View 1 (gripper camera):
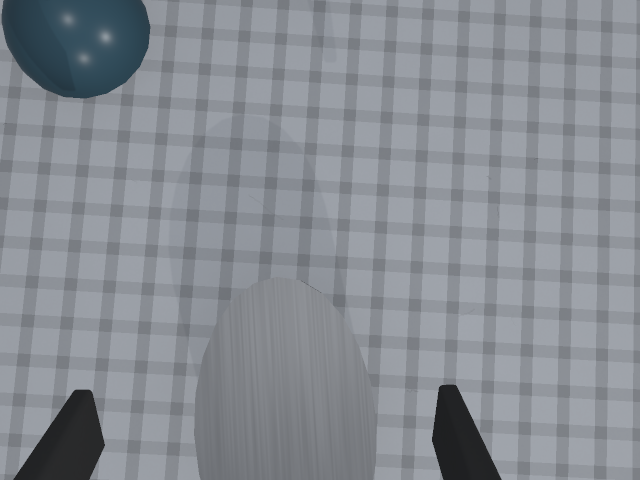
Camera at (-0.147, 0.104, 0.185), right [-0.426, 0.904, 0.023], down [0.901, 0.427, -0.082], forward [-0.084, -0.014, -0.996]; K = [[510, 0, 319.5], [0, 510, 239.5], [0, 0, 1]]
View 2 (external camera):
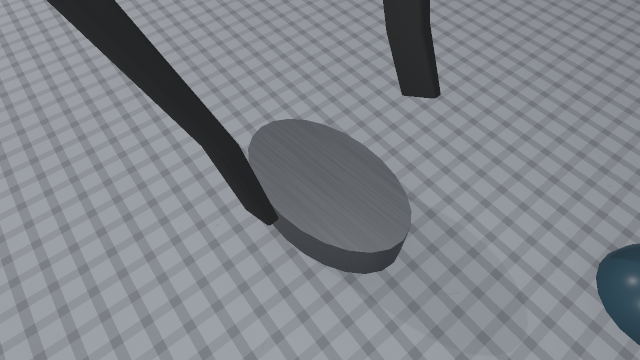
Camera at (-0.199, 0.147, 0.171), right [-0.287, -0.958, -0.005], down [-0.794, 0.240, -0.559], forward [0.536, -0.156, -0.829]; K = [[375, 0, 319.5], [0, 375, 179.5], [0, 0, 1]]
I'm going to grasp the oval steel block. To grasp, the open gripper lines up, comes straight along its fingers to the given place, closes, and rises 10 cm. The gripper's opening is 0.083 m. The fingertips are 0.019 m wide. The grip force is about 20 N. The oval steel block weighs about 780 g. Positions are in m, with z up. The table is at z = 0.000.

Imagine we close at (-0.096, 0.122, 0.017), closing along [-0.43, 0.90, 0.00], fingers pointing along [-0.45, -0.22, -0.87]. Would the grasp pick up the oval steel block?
Yes
